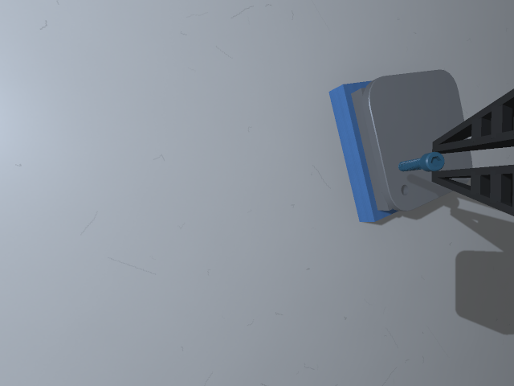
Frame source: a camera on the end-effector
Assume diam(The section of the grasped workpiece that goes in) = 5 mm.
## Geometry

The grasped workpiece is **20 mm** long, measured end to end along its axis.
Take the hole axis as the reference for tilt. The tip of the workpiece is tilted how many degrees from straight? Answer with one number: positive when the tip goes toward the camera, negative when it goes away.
-21°

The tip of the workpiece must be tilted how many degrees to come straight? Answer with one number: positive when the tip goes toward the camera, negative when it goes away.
+21°

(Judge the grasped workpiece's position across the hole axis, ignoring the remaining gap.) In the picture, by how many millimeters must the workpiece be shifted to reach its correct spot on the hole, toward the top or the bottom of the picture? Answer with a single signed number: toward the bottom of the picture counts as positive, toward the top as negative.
+12 mm

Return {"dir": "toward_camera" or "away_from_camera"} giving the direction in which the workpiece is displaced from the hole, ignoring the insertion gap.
{"dir": "toward_camera"}
